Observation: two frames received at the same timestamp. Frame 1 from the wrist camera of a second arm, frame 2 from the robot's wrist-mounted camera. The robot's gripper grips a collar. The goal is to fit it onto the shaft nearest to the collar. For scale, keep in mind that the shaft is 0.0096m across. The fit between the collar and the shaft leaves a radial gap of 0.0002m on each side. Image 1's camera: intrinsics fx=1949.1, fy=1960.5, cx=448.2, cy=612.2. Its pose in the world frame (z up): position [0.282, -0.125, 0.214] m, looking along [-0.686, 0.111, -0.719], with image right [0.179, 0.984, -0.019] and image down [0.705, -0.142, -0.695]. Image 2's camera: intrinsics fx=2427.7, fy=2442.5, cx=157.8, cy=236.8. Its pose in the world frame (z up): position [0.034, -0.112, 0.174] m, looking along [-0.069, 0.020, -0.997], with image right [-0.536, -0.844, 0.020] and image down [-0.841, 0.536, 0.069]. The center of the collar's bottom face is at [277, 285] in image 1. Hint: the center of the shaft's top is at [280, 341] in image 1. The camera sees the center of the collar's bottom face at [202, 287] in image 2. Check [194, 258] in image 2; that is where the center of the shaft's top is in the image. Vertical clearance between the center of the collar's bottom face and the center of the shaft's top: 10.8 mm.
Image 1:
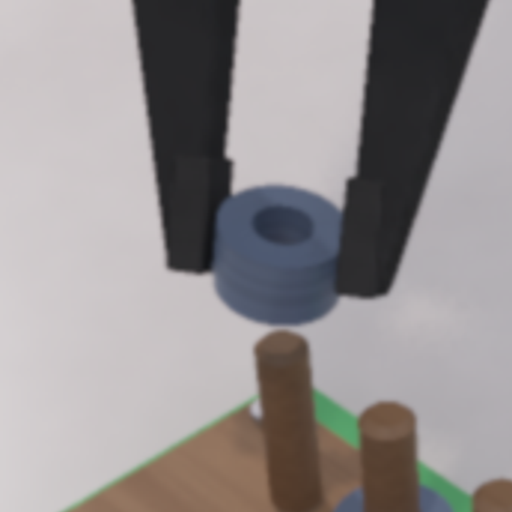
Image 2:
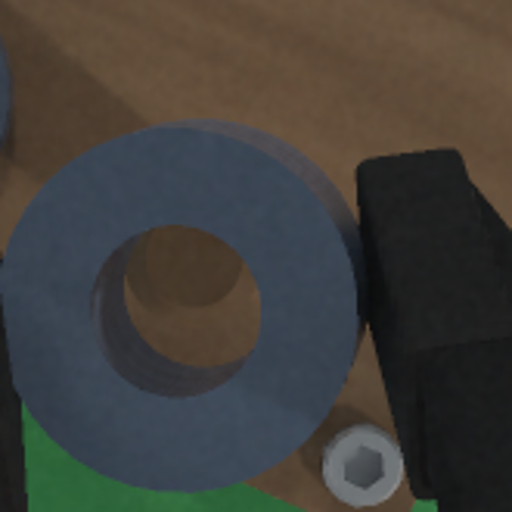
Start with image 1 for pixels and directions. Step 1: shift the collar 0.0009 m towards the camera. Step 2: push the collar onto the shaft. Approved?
Not yet. Swing the collar's back end 9.1 degrees left and 3.4 degrees away from the camera, pivoting on its leading end. Then make that move, and push it straight on.
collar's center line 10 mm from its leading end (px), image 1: [282, 236]
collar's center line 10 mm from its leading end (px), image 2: [180, 306]
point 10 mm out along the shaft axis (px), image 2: [199, 271]
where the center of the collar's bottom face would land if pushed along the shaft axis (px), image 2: [196, 273]
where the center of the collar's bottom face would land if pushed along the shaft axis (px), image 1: [282, 337]
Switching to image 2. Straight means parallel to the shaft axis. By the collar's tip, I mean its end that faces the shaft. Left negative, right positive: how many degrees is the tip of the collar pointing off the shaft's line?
9.6°
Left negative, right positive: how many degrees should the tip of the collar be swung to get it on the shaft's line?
-9.6°
